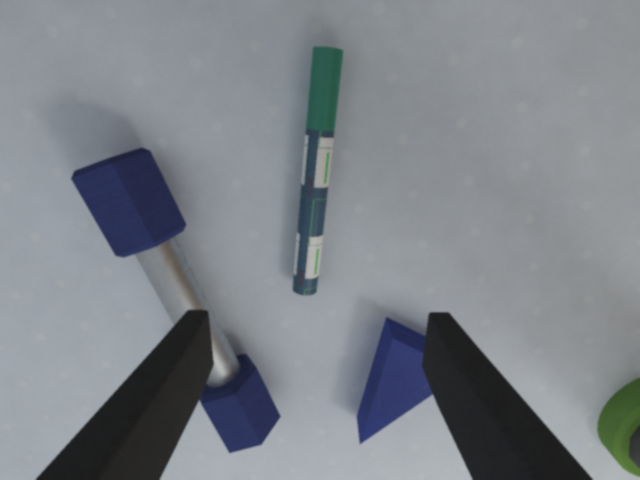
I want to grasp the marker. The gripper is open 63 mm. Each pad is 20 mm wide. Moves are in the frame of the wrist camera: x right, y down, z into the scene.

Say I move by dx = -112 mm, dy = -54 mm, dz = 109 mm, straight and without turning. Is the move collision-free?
No
